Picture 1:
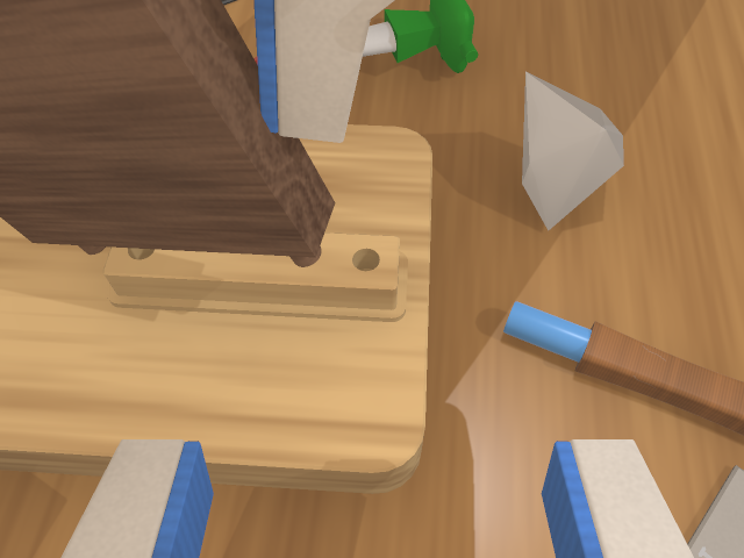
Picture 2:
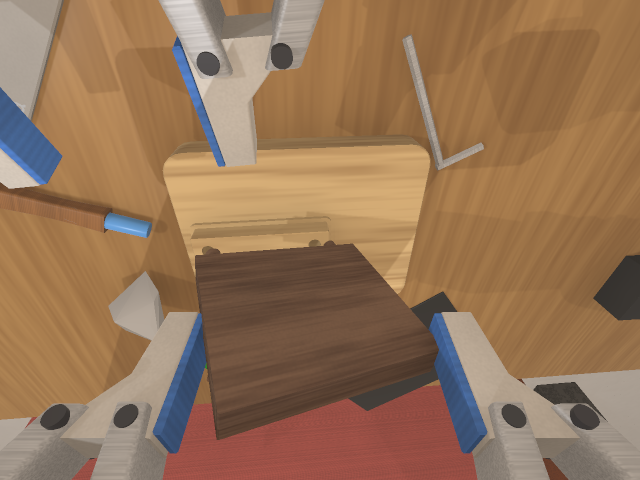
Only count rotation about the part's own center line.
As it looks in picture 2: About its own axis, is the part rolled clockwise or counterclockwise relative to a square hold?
Clockwise
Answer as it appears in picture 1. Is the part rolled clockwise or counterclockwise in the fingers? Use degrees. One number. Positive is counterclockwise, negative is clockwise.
-11
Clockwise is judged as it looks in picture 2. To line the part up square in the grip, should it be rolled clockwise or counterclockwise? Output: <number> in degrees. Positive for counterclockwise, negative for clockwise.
11
